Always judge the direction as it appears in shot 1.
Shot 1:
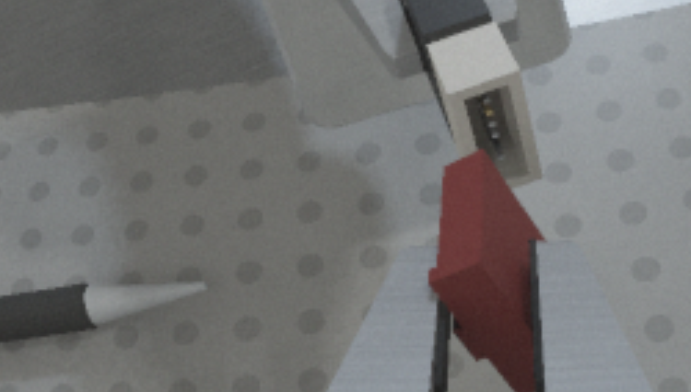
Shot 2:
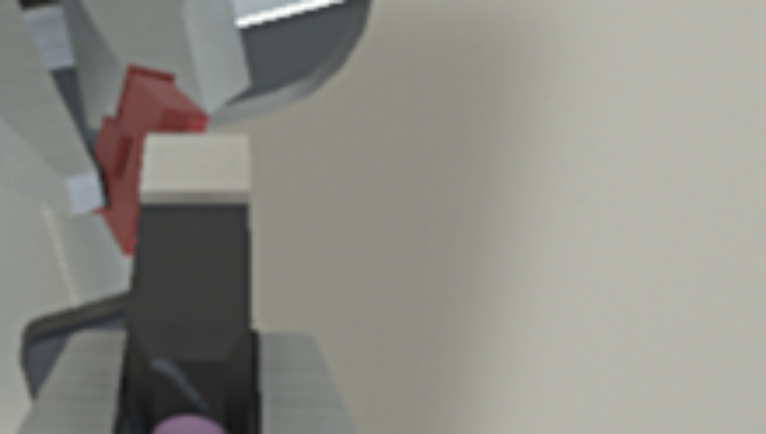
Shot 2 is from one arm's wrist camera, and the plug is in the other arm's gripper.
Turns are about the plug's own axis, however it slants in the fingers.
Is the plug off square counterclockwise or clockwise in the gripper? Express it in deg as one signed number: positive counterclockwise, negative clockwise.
27
